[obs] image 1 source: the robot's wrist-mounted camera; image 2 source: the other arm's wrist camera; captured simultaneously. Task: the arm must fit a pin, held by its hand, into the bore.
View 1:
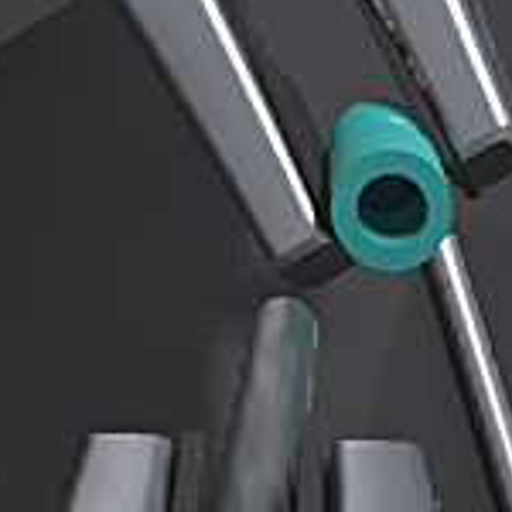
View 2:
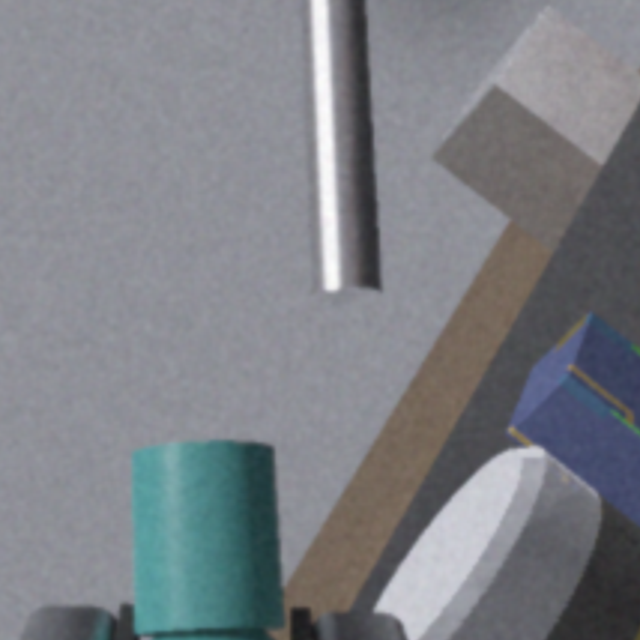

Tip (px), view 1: (284, 331)
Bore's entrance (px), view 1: (392, 209)
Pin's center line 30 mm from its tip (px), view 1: (258, 481)
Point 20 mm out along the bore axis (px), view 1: (405, 277)
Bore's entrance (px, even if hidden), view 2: (203, 452)
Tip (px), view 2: (347, 295)
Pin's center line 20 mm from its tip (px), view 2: (335, 55)
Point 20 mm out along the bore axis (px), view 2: (192, 193)
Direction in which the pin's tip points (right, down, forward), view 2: [0.01, 0.91, -0.41]
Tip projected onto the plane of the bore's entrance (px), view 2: (359, 447)
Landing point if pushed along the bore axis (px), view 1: (285, 288)

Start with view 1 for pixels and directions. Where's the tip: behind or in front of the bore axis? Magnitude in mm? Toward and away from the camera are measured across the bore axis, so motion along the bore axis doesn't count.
Behind, 6.2 mm

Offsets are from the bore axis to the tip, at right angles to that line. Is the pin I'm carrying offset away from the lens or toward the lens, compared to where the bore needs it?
It's offset away from the lens.

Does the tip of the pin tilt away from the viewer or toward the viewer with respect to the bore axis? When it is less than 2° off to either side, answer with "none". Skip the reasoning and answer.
none

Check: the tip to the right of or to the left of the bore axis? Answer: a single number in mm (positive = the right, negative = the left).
-10.0

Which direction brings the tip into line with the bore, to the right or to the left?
Right
